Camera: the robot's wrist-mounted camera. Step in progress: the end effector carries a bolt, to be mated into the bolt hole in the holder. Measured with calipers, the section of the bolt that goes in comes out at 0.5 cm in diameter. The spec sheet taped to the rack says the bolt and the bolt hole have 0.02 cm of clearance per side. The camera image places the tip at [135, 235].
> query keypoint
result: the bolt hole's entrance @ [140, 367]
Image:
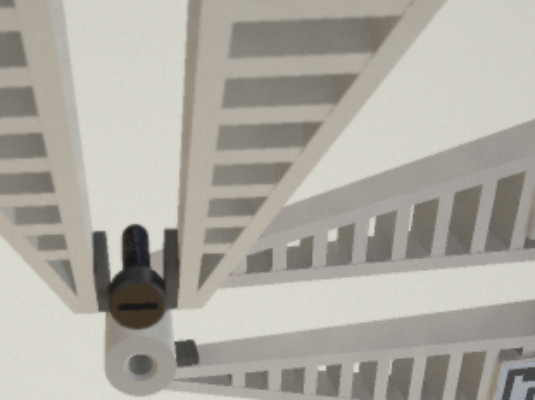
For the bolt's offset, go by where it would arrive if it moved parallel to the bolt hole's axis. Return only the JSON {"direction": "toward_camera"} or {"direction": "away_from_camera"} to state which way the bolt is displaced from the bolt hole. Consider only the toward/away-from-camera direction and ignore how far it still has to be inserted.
{"direction": "toward_camera"}

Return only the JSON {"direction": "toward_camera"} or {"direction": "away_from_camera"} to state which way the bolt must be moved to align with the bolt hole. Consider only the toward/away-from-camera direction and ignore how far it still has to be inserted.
{"direction": "away_from_camera"}

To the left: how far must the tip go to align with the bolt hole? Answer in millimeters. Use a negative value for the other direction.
0.0
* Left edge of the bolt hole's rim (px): [127, 367]
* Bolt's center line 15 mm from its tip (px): [136, 275]
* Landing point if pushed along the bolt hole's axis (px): [134, 225]
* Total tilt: 0°
